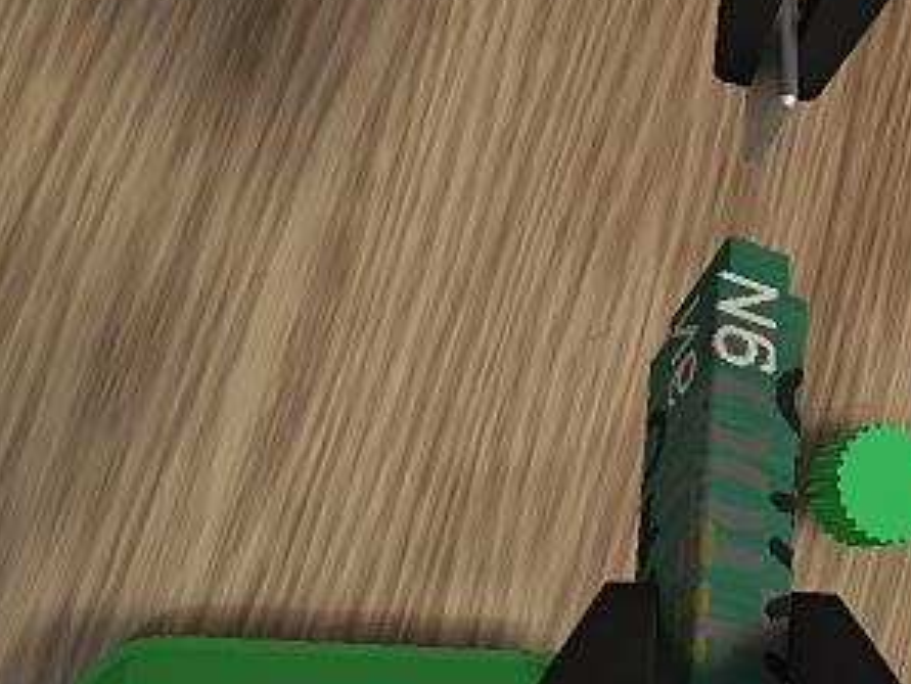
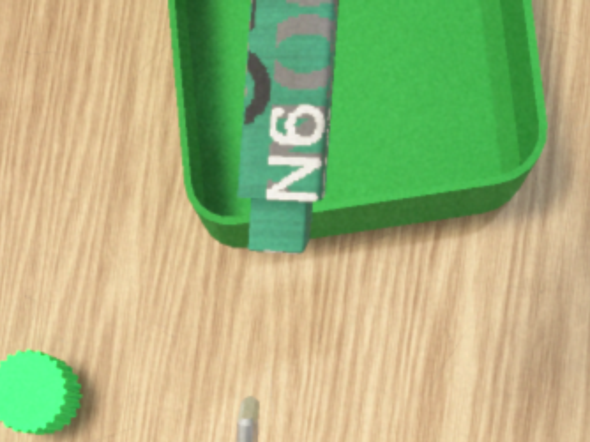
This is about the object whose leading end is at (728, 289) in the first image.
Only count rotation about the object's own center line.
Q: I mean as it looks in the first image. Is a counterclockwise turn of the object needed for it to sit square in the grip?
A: Yes
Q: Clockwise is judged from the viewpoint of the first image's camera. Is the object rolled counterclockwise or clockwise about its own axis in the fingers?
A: Clockwise
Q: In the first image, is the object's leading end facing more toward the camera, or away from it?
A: Away
